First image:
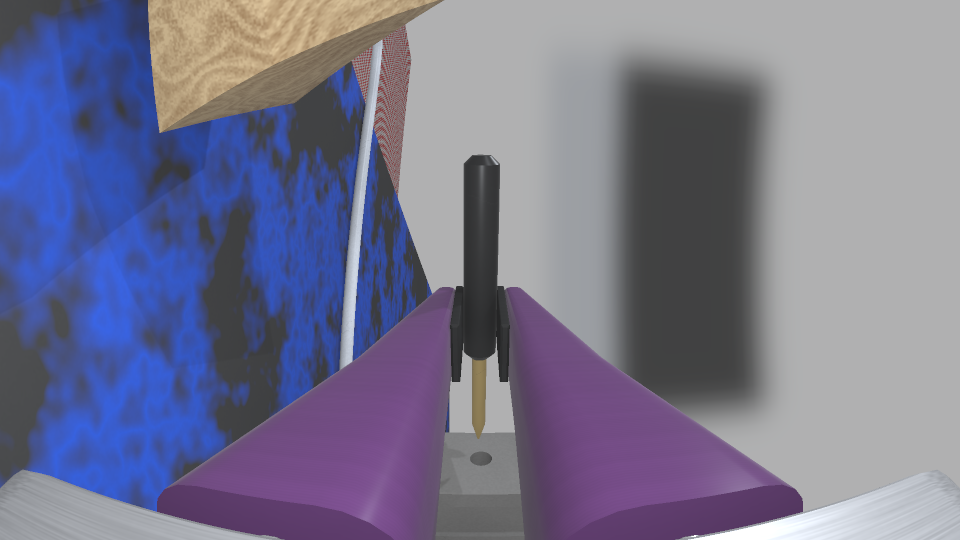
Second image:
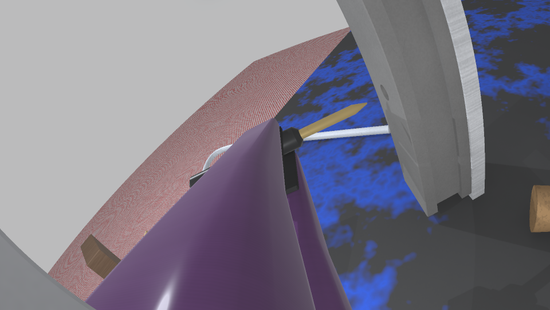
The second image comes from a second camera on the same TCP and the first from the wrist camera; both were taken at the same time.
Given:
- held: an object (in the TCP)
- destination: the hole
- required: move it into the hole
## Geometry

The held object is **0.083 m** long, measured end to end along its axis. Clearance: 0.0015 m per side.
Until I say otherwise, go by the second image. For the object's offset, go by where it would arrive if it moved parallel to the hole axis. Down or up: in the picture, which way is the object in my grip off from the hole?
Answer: down

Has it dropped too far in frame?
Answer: Yes

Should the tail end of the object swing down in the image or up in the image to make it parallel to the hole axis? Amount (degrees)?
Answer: down, 1°

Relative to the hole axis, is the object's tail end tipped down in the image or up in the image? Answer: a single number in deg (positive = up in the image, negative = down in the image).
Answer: 1

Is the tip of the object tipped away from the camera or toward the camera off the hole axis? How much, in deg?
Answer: 0°
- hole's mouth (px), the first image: (480, 458)
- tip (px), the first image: (478, 438)
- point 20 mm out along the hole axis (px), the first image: (481, 407)
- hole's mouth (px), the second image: (384, 92)
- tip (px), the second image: (367, 103)
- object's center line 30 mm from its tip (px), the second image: (298, 135)
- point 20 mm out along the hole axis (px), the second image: (339, 114)
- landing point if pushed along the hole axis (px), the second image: (385, 94)
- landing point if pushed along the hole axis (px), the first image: (478, 458)

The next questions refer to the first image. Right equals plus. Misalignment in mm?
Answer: -0.8 mm
